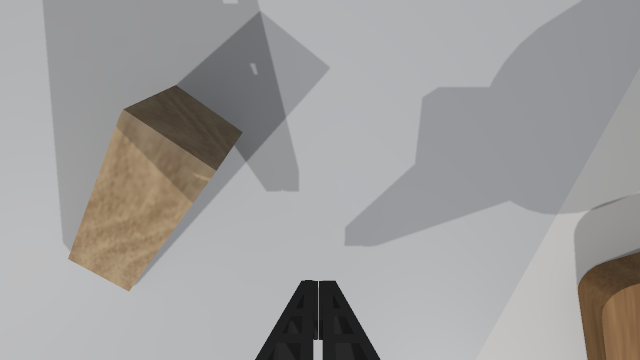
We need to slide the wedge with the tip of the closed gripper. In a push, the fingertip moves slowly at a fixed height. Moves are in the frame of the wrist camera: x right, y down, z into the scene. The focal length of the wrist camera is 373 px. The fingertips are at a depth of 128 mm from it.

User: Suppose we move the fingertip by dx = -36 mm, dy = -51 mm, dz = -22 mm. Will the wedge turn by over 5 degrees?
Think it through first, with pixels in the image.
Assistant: The push goes from (318, 290) to (192, 131).
In the image, it goes mostly up.
The center of mass is at (153, 188). Projected to the push's height, it's at (144, 197).
The push's line passes right of the center of mass.
Pushing up, right of the center of mass, turns it counterclockwise.
Answer: Yes
